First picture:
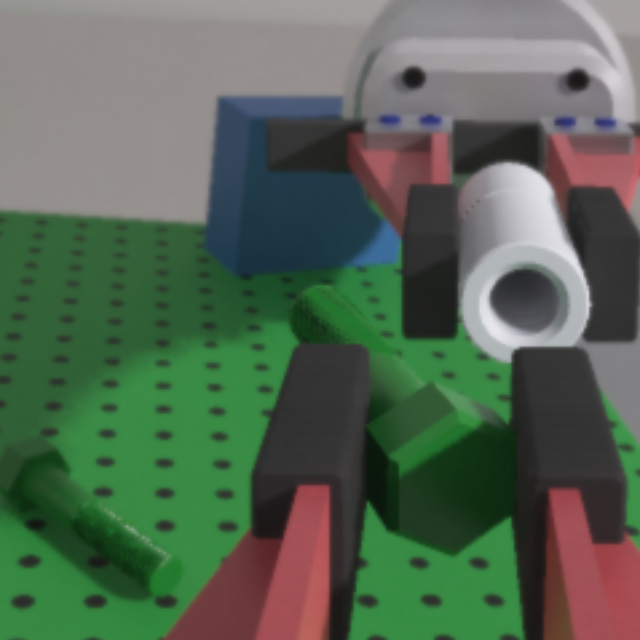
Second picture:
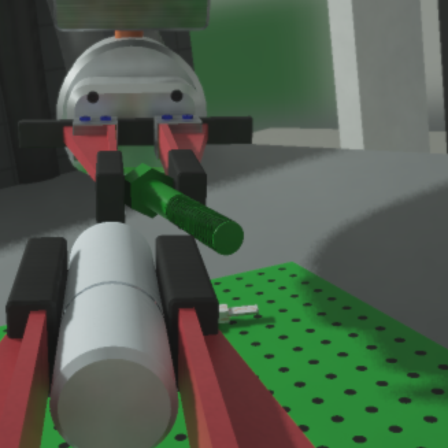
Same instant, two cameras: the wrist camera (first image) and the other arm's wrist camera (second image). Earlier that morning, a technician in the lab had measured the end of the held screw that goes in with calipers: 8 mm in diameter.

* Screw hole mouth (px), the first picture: x=524, y=305
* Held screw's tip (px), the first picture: x=319, y=314
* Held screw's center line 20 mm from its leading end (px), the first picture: x=365, y=372
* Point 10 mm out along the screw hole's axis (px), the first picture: x=529, y=330
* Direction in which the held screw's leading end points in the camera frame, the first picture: [-0.33, -0.25, 0.91]
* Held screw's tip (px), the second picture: x=229, y=238
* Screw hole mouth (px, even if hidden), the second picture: x=111, y=260
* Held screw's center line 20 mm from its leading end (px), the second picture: x=187, y=214
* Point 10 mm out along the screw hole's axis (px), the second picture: x=111, y=243
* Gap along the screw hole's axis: 8.4 mm
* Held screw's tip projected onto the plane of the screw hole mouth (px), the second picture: x=236, y=252
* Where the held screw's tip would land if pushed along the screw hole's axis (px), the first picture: x=325, y=294
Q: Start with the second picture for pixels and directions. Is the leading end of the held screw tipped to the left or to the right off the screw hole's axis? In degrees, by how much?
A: Right, 19°
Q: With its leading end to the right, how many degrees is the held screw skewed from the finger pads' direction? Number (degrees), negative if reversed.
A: 20
